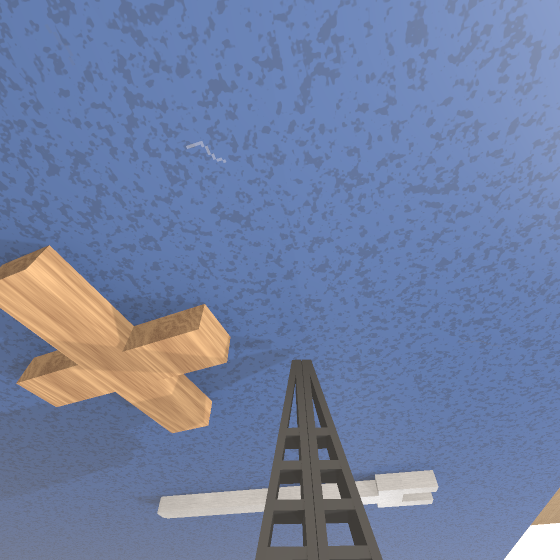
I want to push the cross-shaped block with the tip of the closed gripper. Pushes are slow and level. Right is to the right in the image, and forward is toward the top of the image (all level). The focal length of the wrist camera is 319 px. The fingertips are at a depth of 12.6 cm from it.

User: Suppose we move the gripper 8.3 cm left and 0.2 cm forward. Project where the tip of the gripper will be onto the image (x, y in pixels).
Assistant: [87, 363]

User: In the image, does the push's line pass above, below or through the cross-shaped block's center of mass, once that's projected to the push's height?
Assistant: Through it

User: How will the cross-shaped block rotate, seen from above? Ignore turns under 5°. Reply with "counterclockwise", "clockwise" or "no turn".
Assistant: no turn
